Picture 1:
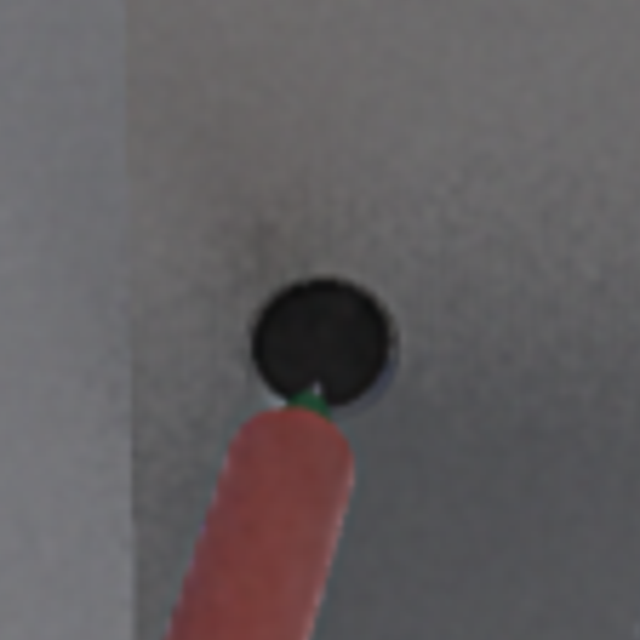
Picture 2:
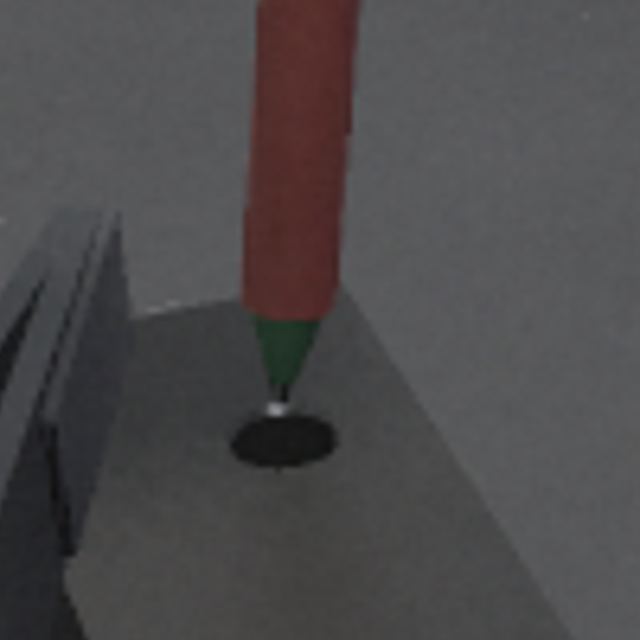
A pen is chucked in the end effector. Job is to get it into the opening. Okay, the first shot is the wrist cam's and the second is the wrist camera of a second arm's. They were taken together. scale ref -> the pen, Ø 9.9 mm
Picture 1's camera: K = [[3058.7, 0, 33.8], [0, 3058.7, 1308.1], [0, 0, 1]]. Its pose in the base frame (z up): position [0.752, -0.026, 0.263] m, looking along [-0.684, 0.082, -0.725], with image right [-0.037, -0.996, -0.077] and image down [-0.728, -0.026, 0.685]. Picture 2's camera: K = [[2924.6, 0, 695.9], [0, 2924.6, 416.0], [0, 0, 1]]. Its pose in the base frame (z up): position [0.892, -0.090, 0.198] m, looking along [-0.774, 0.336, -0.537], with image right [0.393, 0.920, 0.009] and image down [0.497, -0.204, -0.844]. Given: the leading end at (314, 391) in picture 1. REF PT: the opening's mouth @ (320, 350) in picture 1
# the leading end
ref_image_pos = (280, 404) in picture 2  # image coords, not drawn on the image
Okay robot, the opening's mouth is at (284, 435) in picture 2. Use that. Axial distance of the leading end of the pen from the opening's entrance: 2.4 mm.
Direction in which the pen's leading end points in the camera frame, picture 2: [-0.13, 0.87, 0.48]
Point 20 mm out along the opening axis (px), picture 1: (318, 473)
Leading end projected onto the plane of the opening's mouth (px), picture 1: (314, 376)
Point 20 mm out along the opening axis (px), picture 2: (270, 269)
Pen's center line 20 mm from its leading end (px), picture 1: (275, 515)

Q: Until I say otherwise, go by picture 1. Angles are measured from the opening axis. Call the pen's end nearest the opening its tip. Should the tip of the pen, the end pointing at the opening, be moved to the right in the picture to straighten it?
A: No

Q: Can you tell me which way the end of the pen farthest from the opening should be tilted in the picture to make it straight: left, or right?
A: Right
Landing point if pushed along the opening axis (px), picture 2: (281, 424)

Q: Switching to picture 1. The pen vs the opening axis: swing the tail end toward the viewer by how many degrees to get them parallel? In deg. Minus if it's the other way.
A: 0
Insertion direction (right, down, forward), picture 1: [0.08, -0.68, 0.72]
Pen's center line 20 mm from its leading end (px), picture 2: (292, 233)

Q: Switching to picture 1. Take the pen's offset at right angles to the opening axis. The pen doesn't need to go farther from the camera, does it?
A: No, it doesn't.

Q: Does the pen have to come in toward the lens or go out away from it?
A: in

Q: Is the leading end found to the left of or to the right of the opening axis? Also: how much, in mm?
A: 0 mm

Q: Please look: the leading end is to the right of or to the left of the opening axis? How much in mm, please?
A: 0 mm

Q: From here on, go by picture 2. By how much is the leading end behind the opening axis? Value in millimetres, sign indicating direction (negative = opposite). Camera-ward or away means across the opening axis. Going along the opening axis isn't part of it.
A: 2
